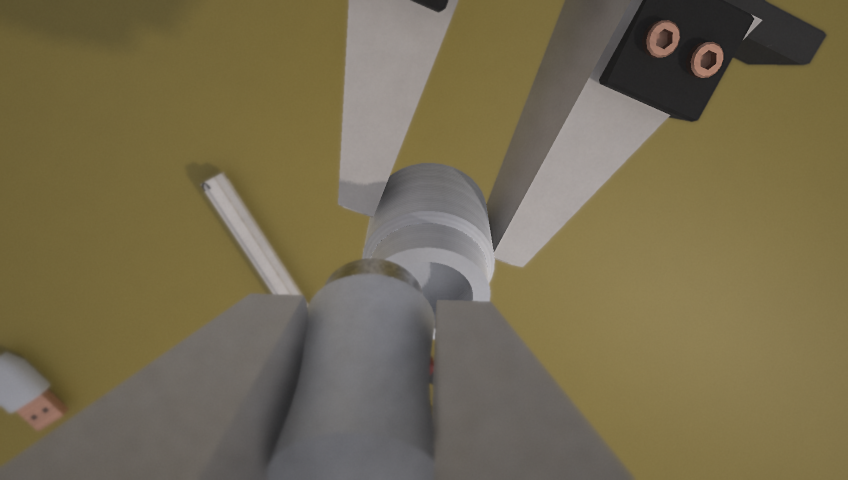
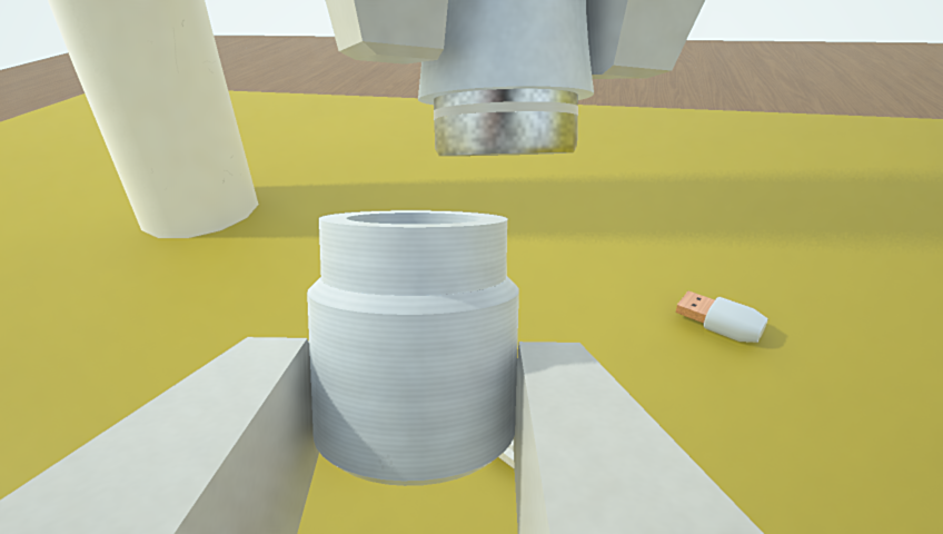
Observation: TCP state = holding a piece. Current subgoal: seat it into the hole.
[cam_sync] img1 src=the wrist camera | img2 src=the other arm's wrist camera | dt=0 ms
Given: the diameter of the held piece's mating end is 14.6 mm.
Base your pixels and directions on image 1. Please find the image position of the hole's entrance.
[427, 297]
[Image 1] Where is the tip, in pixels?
[373, 295]
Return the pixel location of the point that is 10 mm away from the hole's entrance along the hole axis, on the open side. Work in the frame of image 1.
[426, 343]
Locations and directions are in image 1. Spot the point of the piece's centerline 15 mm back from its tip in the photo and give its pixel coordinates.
[365, 379]
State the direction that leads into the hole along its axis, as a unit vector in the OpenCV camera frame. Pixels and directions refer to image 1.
[0.03, -0.59, 0.80]
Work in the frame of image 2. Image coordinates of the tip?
[505, 154]
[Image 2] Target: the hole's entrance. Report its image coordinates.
[414, 217]
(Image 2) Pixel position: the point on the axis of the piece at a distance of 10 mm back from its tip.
[504, 52]
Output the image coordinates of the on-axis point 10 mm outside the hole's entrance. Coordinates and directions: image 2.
[414, 126]
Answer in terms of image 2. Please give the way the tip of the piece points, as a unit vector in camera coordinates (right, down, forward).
[0.02, 0.98, 0.19]
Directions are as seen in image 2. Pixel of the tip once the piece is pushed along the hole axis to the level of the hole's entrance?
[503, 221]
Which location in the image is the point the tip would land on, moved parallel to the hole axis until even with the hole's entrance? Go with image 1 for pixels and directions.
[378, 264]
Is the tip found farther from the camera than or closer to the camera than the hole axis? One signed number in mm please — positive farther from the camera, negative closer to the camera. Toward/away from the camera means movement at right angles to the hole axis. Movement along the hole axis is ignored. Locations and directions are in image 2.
-4
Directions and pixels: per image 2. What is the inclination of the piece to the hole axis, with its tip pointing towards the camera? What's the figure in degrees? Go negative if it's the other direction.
-1
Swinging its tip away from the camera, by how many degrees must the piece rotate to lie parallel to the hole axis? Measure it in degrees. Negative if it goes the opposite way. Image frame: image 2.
-1
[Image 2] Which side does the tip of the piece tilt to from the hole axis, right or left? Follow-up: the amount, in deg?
2° right
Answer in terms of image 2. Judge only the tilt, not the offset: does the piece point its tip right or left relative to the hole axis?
Right
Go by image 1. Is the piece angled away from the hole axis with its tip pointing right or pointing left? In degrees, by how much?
2° left
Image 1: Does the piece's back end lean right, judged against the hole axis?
Yes
